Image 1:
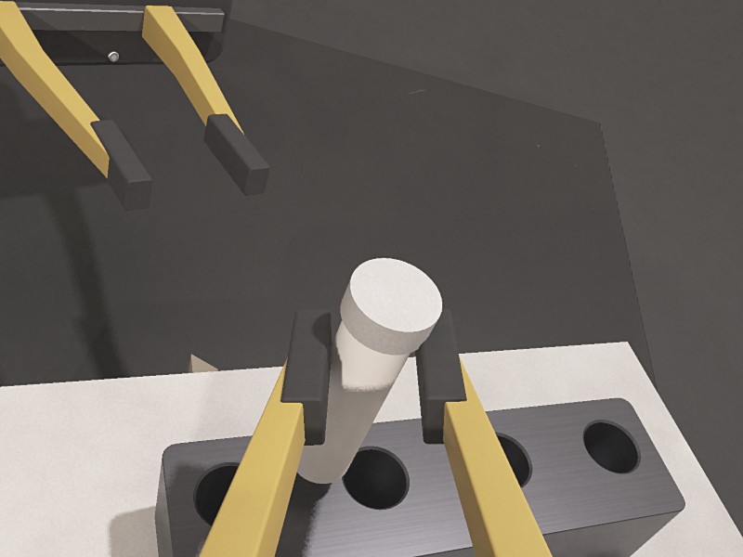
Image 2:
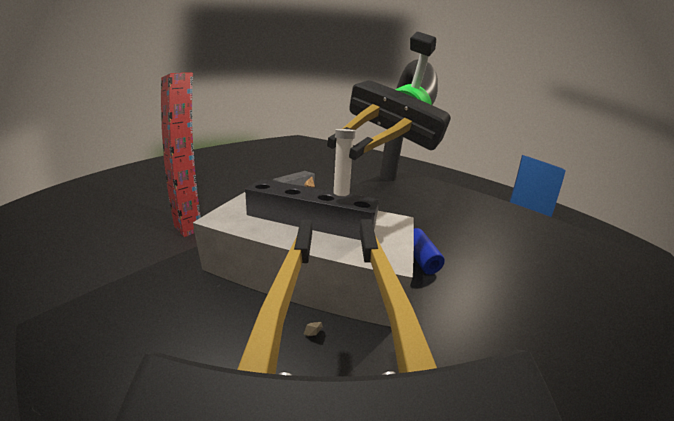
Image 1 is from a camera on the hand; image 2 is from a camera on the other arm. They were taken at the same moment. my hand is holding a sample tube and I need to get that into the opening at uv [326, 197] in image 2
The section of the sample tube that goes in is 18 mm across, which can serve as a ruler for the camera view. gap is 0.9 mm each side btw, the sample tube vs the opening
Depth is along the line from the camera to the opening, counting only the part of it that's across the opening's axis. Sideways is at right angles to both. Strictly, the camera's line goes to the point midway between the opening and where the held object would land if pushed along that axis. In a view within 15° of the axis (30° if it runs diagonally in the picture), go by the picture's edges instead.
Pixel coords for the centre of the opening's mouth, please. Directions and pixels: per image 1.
(375, 477)
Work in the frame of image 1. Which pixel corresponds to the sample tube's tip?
(318, 456)
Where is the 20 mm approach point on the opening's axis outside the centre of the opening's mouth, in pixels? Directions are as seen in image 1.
(393, 442)
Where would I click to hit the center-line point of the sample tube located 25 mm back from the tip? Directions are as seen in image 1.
(341, 409)
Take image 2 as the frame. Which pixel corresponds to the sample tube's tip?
(341, 193)
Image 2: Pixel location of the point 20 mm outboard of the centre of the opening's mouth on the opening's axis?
(327, 181)
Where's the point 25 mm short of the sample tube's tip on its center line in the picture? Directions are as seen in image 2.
(342, 172)
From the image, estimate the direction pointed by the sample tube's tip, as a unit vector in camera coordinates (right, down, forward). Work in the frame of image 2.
[-0.05, 0.92, 0.38]
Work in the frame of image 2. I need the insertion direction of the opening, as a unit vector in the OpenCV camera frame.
[-0.08, 0.91, 0.41]
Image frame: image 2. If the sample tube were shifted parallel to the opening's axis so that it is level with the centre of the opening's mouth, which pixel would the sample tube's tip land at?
(340, 201)
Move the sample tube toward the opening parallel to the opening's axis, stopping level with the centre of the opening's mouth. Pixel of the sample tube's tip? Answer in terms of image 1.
(312, 472)
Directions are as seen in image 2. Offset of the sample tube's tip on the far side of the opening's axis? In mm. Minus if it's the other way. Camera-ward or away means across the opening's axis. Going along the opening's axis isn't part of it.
-9
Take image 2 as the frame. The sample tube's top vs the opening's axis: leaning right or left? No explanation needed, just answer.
left
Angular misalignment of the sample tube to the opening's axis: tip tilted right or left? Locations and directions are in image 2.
right
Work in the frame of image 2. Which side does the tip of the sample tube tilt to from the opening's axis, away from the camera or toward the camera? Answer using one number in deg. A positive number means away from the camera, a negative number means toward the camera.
-1.5
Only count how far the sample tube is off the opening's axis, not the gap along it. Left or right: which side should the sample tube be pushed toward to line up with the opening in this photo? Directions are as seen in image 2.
left
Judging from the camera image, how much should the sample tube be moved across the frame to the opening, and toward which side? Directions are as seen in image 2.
17 mm toward the left
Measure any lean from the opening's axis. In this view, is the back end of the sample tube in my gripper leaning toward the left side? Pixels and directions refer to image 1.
No
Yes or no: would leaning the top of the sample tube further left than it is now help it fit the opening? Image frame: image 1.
yes
